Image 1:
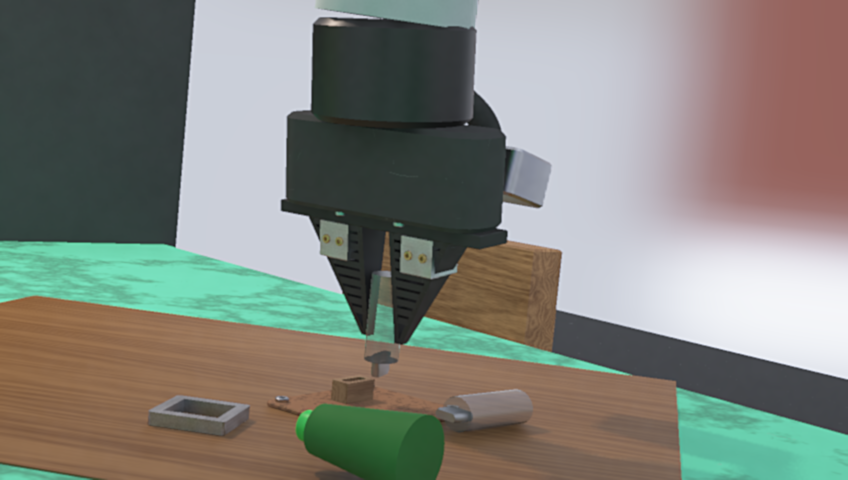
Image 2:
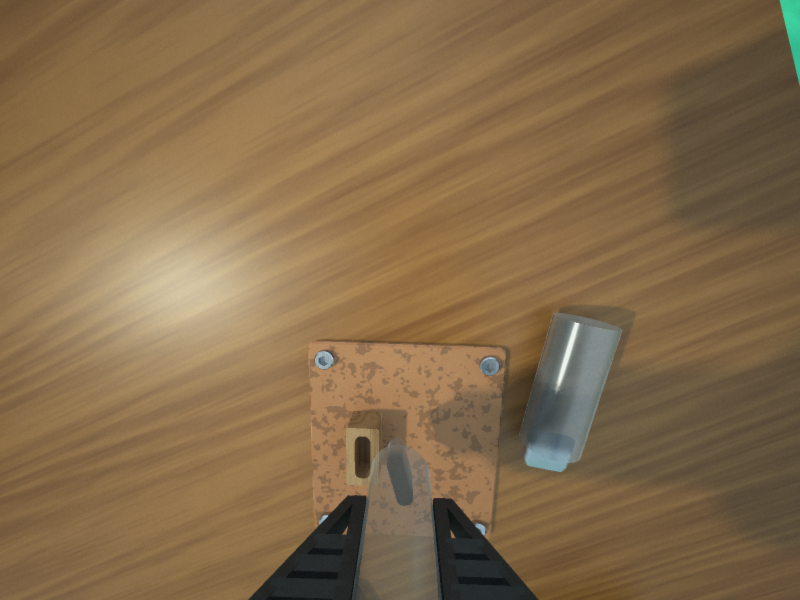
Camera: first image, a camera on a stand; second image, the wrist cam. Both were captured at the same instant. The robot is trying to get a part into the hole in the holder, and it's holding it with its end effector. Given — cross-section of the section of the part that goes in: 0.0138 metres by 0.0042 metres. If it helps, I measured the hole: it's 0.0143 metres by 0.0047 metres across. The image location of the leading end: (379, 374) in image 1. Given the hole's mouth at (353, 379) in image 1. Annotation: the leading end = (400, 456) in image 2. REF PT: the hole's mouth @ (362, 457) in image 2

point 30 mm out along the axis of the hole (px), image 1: (359, 315)
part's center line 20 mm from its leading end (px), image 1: (383, 332)
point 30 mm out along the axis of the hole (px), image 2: (340, 552)
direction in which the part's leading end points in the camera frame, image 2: [0.02, -0.21, 0.98]
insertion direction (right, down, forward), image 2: [0.04, -0.19, 0.98]
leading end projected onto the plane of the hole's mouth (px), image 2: (401, 447)
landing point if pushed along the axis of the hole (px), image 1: (378, 383)

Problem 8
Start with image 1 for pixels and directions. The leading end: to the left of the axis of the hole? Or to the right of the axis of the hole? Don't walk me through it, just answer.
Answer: right

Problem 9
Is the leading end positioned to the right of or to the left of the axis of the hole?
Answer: right

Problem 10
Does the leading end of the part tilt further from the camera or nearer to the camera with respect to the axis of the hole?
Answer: further

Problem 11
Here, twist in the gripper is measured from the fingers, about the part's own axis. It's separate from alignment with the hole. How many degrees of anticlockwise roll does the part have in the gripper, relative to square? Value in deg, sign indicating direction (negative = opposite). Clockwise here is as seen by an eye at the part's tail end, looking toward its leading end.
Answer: 15

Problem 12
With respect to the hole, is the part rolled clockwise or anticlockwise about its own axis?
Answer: anticlockwise

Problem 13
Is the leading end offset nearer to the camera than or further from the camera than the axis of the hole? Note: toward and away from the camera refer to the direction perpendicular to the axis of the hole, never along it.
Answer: nearer

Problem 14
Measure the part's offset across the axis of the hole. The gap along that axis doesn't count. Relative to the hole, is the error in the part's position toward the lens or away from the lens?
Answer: Toward the lens

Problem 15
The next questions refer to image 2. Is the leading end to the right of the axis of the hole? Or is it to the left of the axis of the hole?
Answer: right

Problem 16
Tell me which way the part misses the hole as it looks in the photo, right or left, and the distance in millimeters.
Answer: Right, 11.0 millimeters
